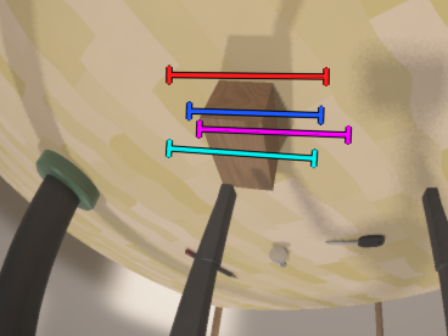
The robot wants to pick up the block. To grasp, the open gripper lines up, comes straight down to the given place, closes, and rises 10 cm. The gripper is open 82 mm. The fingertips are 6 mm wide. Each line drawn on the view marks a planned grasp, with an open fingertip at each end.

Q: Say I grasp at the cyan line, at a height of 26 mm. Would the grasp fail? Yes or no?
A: No
